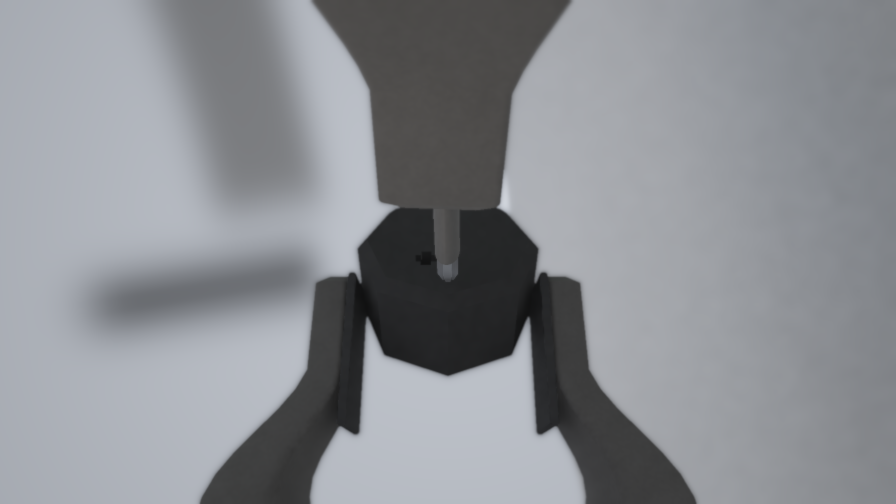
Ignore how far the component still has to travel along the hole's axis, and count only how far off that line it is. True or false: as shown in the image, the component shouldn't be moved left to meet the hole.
False

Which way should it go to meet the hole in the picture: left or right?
Left

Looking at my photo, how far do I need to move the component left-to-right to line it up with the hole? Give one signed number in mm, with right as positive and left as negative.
-3.8 mm

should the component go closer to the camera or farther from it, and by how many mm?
farther from the camera, 7.1 mm

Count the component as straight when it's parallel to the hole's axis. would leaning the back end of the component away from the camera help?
no

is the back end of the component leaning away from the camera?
yes

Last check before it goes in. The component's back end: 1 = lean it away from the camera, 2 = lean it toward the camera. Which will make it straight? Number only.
2
